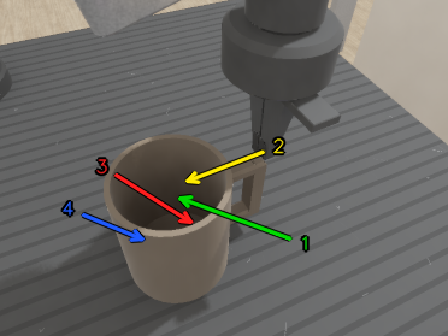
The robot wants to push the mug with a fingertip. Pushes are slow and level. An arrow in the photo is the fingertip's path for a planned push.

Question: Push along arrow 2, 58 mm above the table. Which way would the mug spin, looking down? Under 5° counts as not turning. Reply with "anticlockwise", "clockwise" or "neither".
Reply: anticlockwise
